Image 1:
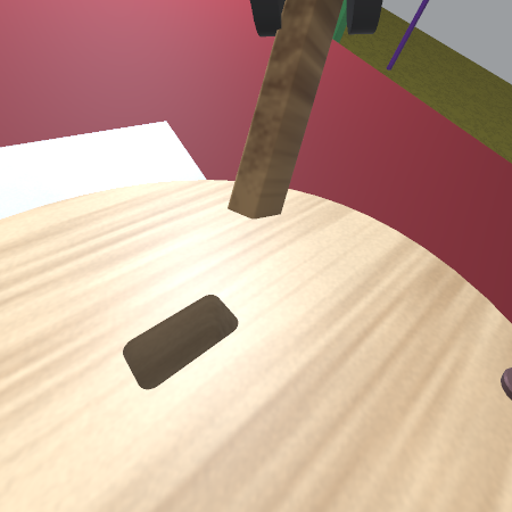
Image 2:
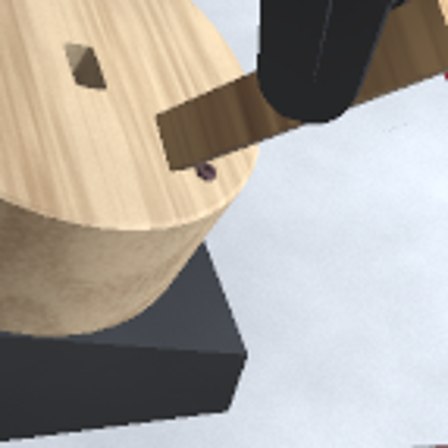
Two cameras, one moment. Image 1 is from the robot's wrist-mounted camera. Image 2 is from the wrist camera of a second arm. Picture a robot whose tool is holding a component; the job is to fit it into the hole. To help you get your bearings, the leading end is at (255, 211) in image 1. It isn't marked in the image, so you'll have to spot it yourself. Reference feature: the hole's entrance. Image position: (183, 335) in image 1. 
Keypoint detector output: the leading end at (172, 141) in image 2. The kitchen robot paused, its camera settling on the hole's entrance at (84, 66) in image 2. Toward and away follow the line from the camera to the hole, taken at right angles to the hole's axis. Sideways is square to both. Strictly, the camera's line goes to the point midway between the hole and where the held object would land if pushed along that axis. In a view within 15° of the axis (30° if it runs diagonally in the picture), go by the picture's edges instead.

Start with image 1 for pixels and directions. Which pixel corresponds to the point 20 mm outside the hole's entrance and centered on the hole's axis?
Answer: (168, 220)

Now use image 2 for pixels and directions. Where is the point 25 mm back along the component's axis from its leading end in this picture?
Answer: (255, 107)

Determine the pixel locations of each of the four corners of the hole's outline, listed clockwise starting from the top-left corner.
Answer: (61, 41), (93, 46), (108, 91), (76, 86)

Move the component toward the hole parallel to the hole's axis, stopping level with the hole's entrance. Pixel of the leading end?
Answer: (166, 150)

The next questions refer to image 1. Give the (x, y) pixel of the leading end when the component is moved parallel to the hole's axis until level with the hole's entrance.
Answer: (255, 222)

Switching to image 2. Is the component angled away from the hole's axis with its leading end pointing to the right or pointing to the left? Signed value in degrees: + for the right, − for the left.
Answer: -21

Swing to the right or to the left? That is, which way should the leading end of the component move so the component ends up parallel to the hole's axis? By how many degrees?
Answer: 21° right

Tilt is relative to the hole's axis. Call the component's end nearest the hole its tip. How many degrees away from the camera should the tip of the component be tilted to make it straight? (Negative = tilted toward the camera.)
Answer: -16°

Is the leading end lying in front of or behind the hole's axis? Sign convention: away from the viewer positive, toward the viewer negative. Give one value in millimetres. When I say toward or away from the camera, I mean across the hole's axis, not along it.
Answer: -10.6

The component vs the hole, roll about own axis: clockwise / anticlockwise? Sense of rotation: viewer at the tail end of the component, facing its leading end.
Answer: anticlockwise

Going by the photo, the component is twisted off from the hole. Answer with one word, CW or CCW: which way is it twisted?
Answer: CCW

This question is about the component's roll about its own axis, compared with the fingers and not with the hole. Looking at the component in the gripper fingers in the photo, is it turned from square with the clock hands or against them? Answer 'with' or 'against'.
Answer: with

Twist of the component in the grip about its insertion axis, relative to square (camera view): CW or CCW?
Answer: CW

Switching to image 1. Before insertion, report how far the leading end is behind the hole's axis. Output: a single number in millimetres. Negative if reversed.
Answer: 24.1

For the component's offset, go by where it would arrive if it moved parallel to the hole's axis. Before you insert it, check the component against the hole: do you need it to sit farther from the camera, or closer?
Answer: Closer
